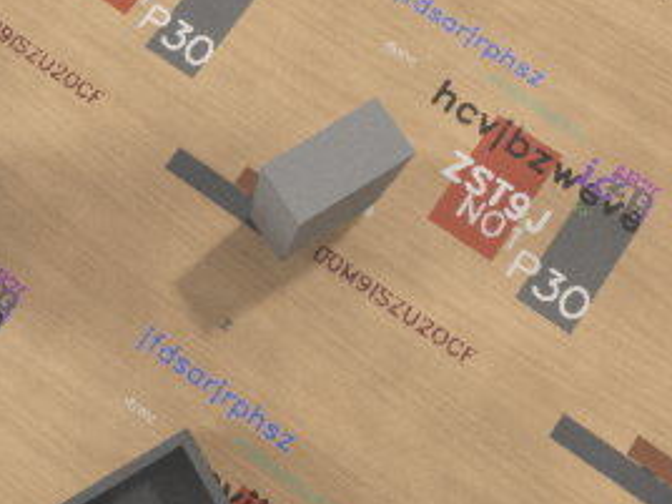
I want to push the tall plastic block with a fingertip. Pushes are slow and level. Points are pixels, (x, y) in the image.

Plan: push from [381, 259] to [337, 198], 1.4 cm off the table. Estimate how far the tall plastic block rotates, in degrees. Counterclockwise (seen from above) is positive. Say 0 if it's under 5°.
25
